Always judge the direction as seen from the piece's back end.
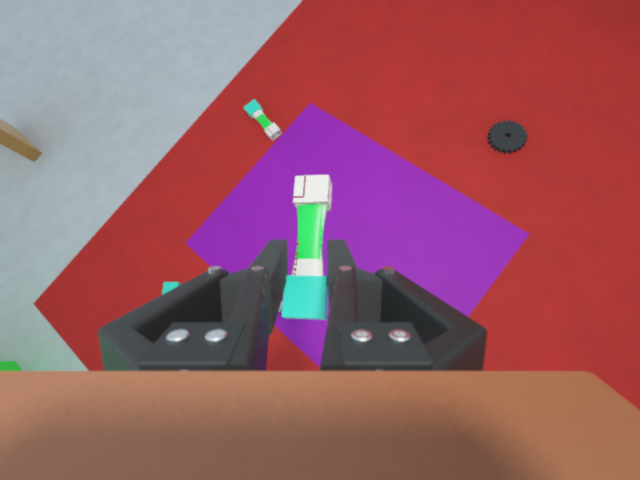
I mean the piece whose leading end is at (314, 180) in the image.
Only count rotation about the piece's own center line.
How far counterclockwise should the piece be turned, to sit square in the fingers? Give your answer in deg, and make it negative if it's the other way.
-11
